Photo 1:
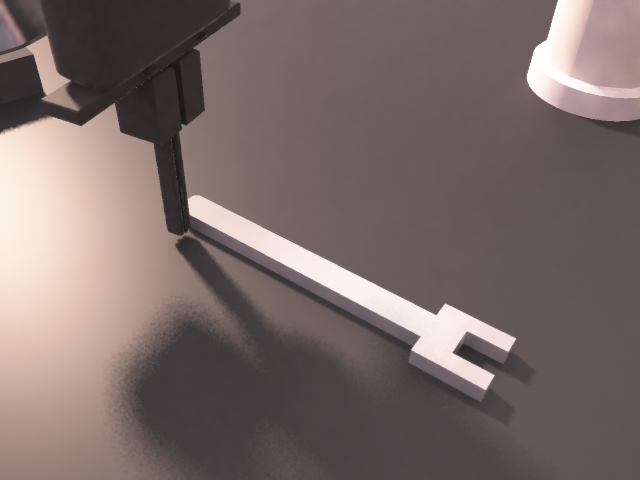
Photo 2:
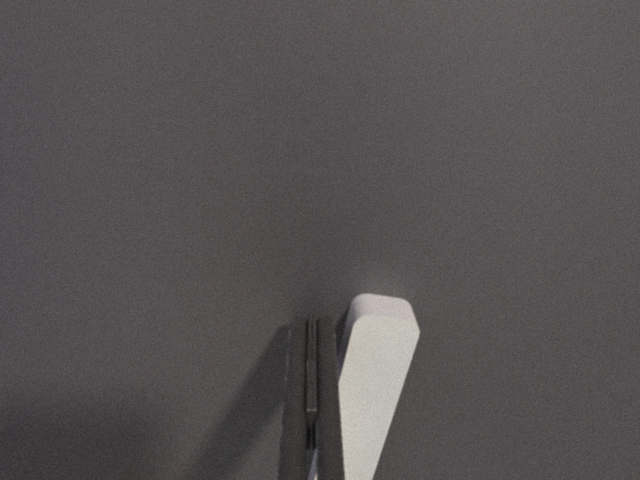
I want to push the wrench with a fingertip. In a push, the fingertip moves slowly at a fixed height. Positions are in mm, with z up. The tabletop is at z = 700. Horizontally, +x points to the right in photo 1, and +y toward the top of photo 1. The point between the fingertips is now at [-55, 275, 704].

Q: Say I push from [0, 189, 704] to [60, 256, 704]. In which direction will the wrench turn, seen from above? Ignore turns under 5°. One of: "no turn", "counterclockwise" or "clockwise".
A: counterclockwise
